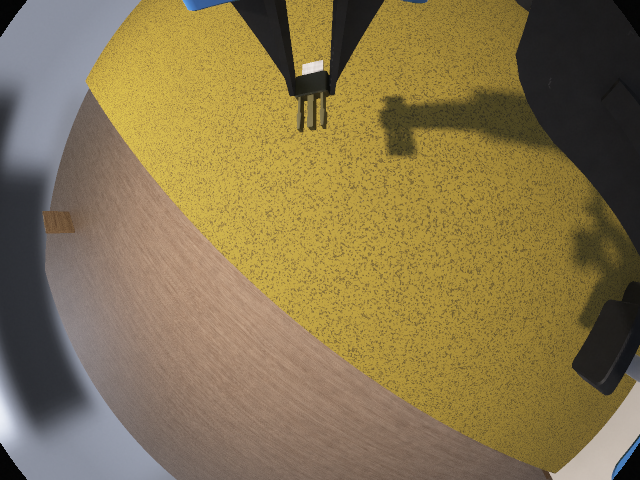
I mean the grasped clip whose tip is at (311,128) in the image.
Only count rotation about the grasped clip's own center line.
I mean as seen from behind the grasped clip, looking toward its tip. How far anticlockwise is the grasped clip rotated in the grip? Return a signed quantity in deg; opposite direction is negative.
-19
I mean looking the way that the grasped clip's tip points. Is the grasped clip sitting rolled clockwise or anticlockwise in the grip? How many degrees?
Clockwise, 19 deg
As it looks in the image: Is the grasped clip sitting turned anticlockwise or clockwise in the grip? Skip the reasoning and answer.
Anticlockwise
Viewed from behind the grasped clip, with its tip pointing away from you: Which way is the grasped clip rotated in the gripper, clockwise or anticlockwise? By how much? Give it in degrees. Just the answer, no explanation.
Clockwise, 19 deg
